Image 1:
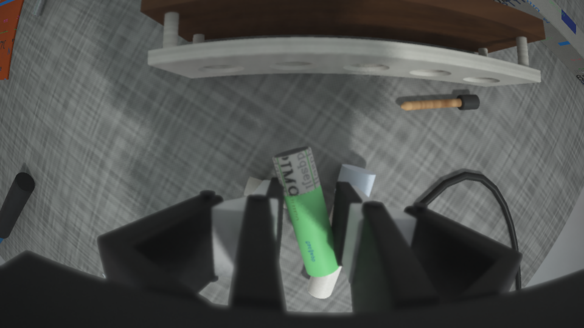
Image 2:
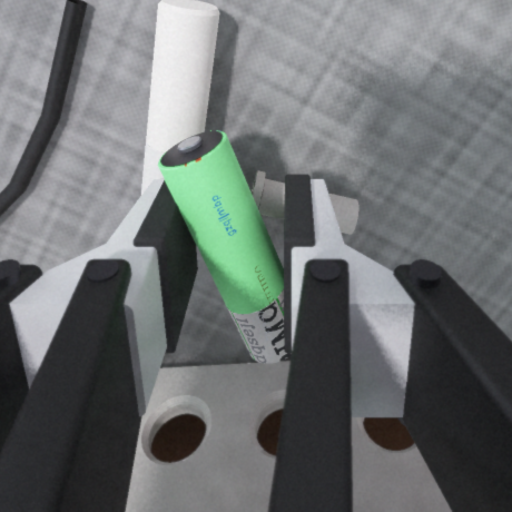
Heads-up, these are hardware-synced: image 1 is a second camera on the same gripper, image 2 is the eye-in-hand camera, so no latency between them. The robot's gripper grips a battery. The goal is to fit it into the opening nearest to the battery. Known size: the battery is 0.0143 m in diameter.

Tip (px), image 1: [291, 151]
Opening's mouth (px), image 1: [293, 66]
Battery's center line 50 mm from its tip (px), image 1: [323, 267]
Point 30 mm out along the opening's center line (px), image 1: [294, 146]
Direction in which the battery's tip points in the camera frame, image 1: [-0.27, -0.95, -0.17]
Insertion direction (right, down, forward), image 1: [-0.01, -0.98, -0.18]
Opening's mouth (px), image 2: [283, 421]
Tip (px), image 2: [277, 336]
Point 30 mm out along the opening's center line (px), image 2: [273, 329]
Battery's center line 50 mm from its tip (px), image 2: [191, 147]
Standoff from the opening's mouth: 31.5 mm
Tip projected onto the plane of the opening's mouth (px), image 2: [288, 435]
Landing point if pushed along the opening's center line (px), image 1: [290, 64]
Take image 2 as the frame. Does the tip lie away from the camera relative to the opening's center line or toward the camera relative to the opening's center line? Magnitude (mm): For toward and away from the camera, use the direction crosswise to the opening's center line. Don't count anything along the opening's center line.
Toward, 3.5 mm
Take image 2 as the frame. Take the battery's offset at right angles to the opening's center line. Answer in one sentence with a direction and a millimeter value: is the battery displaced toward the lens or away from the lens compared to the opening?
It is displaced 3.5 mm toward the lens.
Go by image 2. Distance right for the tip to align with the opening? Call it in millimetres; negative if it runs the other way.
-0.8
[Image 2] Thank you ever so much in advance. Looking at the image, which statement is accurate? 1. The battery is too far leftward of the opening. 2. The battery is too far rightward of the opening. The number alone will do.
2
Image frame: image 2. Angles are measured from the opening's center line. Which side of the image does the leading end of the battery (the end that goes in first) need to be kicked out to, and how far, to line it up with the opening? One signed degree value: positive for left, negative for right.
15°
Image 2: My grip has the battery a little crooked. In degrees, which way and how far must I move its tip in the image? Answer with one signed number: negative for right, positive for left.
15°
